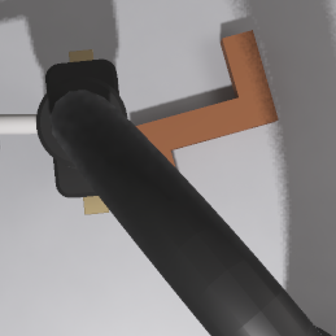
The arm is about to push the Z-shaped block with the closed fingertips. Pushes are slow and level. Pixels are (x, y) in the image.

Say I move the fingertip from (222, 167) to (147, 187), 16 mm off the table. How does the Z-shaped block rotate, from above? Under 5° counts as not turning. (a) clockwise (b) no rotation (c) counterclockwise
a
